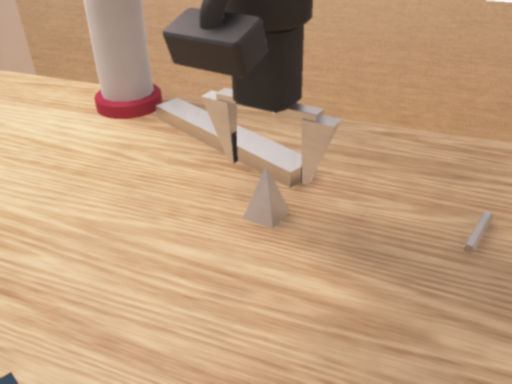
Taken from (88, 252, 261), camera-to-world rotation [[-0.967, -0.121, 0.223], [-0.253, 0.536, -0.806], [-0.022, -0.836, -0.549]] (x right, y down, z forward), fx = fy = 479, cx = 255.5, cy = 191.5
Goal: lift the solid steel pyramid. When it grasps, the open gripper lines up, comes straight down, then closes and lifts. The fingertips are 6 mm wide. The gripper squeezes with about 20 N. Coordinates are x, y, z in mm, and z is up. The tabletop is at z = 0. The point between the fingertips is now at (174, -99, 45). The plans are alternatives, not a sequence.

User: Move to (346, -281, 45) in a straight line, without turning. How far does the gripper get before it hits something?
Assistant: All the way

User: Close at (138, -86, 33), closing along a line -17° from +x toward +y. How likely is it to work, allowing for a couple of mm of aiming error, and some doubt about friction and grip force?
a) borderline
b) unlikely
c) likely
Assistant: b

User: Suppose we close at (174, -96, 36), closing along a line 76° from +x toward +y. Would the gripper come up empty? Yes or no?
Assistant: No

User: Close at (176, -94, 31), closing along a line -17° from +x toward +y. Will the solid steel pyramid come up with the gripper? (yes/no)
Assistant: yes

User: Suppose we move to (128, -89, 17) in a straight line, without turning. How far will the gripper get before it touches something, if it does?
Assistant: About 31 mm

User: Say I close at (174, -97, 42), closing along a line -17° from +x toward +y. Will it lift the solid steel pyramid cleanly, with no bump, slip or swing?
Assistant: Yes
